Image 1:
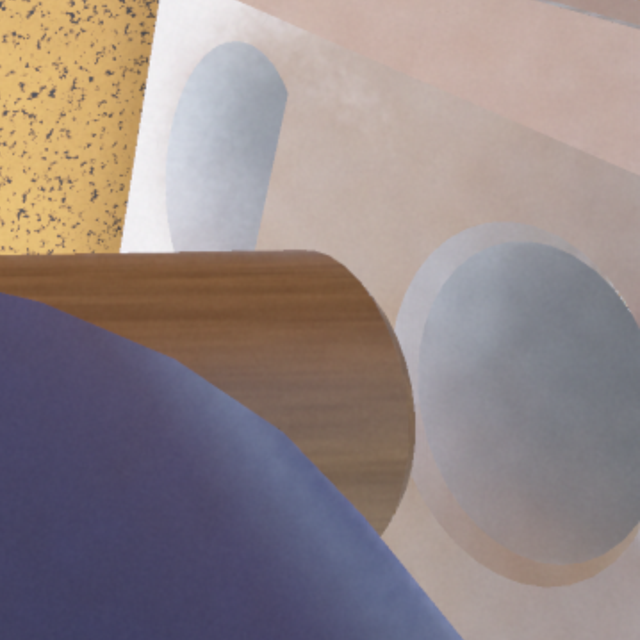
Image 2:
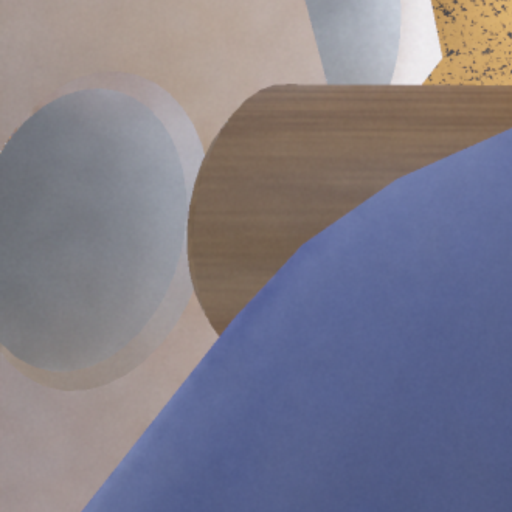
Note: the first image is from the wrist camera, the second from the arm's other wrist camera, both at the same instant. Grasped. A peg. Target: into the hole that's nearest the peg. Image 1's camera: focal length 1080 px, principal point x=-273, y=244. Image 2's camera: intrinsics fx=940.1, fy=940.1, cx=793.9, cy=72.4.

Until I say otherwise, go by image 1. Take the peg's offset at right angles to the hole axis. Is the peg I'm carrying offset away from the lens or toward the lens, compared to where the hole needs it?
It's offset away from the lens.
